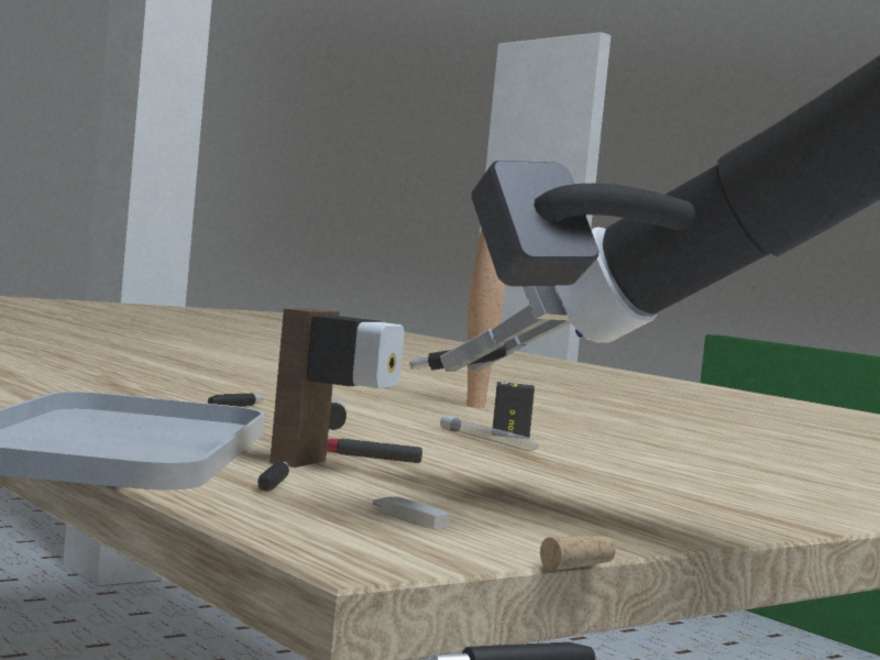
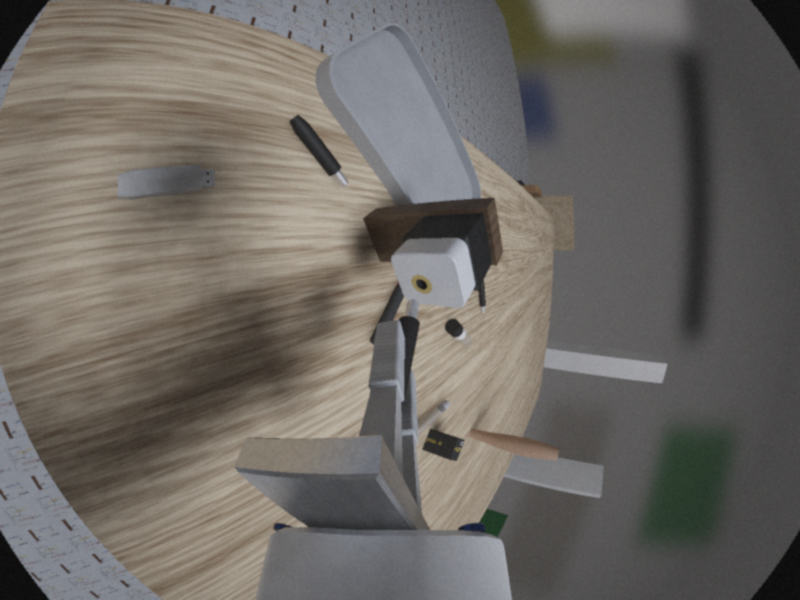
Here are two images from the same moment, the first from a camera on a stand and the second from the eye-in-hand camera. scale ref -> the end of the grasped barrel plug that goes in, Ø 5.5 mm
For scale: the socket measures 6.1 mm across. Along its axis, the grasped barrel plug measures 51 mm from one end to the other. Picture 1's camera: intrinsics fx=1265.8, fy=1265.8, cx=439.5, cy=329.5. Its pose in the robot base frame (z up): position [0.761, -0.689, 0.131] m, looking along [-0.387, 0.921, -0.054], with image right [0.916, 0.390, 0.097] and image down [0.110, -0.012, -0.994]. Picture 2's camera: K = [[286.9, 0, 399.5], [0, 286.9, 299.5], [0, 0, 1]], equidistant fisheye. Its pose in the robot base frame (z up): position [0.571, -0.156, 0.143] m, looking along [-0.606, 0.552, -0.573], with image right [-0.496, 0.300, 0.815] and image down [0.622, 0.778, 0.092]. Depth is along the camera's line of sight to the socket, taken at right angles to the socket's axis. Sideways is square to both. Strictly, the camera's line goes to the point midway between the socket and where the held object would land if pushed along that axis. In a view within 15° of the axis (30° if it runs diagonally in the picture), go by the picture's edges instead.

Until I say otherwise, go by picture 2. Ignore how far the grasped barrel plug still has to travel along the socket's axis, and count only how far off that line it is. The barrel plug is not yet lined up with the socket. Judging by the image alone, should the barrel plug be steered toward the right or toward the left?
Toward the left
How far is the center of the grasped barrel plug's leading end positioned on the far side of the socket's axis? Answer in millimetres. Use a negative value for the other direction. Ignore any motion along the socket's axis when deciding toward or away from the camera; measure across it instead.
+1.9
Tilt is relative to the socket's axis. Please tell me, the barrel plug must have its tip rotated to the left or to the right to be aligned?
To the right.
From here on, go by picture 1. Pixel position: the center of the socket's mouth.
(391, 362)
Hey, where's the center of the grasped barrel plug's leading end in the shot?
(410, 364)
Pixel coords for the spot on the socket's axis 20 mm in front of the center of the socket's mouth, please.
(426, 367)
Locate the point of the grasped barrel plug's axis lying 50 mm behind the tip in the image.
(503, 350)
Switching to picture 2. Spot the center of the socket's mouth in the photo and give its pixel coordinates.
(421, 284)
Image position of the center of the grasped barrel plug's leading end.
(413, 301)
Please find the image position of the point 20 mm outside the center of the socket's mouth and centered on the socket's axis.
(400, 312)
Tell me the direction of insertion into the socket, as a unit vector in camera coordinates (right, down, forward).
[0.50, -0.62, 0.61]
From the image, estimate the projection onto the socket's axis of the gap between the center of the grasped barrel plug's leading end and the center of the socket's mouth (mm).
9.5 mm
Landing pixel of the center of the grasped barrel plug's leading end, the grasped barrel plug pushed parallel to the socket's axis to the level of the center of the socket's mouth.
(423, 289)
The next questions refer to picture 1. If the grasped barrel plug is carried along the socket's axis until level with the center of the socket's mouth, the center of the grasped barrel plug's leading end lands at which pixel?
(394, 362)
